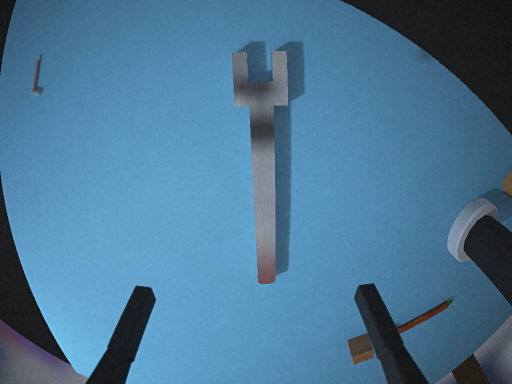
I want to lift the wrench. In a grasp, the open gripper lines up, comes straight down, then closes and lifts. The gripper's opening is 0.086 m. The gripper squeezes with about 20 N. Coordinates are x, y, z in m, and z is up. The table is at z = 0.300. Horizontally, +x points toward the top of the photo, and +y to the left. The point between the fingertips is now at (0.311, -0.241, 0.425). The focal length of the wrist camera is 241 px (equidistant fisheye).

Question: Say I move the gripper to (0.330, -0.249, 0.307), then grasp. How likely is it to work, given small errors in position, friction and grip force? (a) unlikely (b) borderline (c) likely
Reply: c

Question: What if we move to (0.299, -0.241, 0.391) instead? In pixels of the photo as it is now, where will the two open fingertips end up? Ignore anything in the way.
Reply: (178, 263) and (331, 262)

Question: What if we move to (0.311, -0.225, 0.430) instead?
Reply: (118, 297) and (322, 304)
